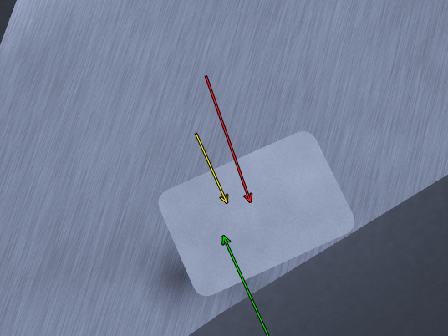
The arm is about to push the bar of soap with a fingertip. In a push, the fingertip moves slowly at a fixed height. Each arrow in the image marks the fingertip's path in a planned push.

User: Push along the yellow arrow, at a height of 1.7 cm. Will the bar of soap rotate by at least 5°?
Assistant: Yes
